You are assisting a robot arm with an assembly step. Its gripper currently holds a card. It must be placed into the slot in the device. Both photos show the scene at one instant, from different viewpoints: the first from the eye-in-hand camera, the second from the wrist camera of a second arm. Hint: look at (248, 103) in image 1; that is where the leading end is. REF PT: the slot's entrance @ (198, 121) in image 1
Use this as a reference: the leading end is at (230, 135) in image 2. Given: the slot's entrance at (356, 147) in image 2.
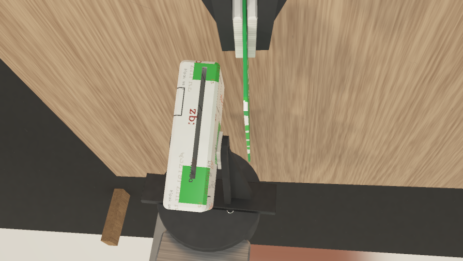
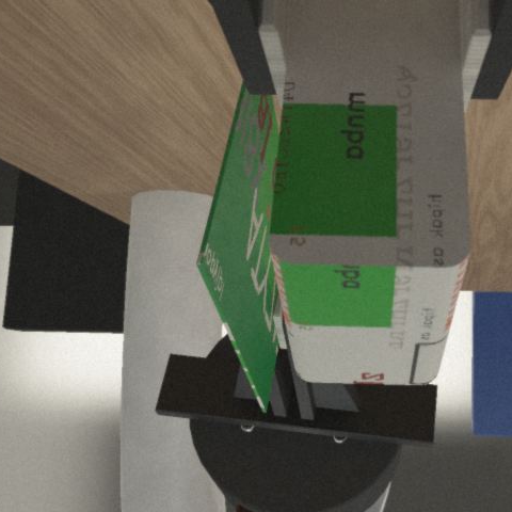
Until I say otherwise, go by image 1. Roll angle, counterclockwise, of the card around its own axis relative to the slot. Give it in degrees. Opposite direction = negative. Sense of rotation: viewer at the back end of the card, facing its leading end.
5
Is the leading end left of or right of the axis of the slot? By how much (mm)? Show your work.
Leading end at (248, 103), slot at (198, 121)
Gap along the axis ≈ 8.1 mm
Pushed straight in, it lands at (248, 108)
Its miss has a component of 49.5 px right
Scale that way ≈ 2.05 px/mm
Offset = 49.5 / 2.05 = 24.1 mm
Answer: 24.1 mm right
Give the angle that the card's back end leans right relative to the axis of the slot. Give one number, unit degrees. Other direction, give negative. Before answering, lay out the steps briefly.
Leading end at (248, 103)
50 mm back along its center line: (246, 60)
If it were straight, that would be at (248, 64)
The difference has a component of 2.1 px left
At about 3.05 px/mm, that's 2.1 / 3.05 = 0.7 mm
Its back end leans asin(0.7 / 50) = 1° that way, so its leading end points right
Answer: -1
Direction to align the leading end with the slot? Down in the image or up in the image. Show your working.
Leading end at (248, 103), slot at (198, 121)
Gap along the axis ≈ 8.1 mm
Pushed straight in, it lands at (248, 108)
Its miss has a component of 12.6 px up in the image
Scale that way ≈ 2.01 px/mm
Offset = 12.6 / 2.01 = 6.3 mm
Answer: Down
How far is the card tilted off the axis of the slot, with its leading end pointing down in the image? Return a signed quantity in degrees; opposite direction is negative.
2
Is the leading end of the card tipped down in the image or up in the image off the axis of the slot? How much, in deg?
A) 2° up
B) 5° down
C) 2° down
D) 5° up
C
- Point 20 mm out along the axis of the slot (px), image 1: (192, 111)
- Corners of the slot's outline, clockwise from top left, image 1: (202, 66), (207, 67), (195, 179), (189, 178)
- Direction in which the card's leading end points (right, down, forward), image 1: [0.06, 0.21, 0.98]
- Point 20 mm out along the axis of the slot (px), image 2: (356, 212)
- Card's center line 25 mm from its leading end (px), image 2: (250, 207)
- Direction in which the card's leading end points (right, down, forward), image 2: [-0.02, -0.46, -0.89]
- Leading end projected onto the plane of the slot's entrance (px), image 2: (223, 106)
